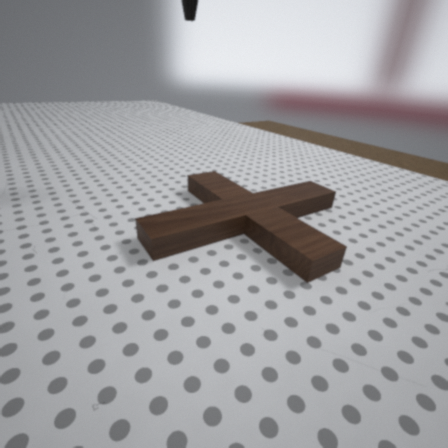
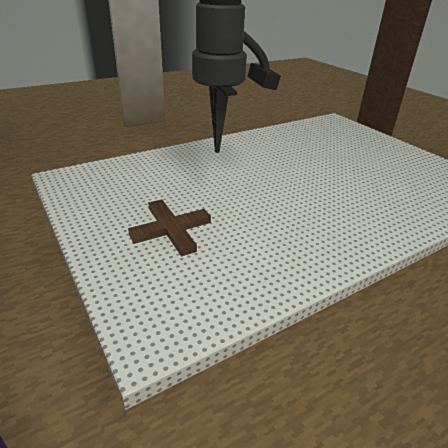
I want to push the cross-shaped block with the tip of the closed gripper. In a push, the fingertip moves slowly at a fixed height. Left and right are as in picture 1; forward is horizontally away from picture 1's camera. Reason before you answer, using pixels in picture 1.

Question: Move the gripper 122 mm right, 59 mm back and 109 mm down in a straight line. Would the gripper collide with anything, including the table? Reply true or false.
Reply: Path of the gripper's tip: (189, 20) to (336, 186)
Height above the table: 134 mm to 25 mm
Nothing is in the way.
Answer: false
